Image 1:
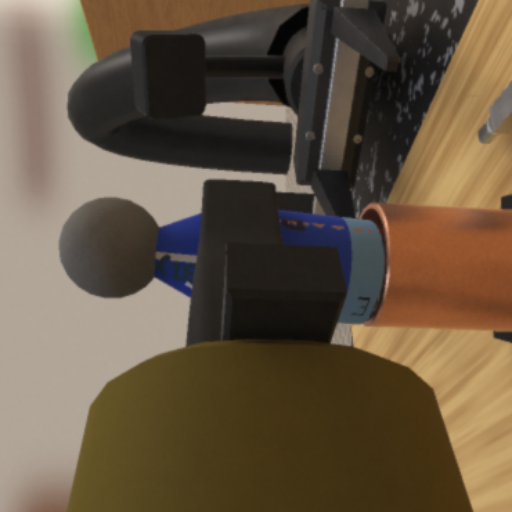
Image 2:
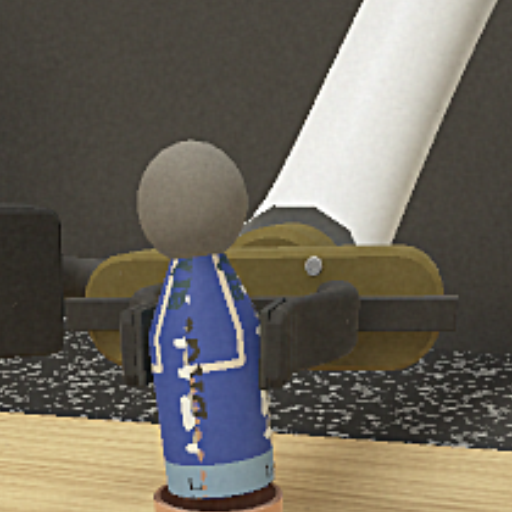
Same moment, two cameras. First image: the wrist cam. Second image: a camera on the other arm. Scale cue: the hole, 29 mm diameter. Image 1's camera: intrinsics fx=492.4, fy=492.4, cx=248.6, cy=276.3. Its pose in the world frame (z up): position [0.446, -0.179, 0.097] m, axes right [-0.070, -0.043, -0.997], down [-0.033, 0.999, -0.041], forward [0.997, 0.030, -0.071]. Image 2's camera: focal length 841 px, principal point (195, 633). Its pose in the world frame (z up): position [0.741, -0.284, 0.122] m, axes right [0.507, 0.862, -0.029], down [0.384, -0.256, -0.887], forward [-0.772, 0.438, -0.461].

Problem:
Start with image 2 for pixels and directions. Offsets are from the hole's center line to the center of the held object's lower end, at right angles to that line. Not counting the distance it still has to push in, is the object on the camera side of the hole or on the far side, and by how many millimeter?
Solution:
On the far side, 2.5 mm.
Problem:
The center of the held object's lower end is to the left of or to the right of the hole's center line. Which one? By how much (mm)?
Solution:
0.8 mm right
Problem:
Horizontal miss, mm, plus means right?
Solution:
0.8 mm
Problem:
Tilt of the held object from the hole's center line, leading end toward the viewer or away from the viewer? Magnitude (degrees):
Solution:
2 degrees toward
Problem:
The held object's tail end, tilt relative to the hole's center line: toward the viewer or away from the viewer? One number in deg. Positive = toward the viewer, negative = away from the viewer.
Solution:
-2
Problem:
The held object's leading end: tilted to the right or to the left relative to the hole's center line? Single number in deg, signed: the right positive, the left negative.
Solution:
5
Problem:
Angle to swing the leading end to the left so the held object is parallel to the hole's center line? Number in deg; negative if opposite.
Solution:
5
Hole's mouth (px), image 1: (366, 264)
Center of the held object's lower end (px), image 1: (363, 272)
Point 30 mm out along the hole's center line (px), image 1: (250, 259)
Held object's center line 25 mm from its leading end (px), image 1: (266, 263)
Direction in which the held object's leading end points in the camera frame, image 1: [0.98, 0.09, 0.15]
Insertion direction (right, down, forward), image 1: [1.00, 0.04, 0.07]
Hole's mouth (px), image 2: (218, 492)
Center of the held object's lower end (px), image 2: (221, 483)
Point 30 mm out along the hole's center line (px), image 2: (216, 366)
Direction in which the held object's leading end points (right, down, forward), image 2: [0.12, 0.90, 0.42]
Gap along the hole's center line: 1.4 mm
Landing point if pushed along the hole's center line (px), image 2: (221, 489)
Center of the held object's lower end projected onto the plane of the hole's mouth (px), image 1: (368, 272)
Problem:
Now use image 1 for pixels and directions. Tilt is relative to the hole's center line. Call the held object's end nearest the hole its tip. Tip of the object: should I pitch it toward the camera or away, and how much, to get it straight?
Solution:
Toward, 4°
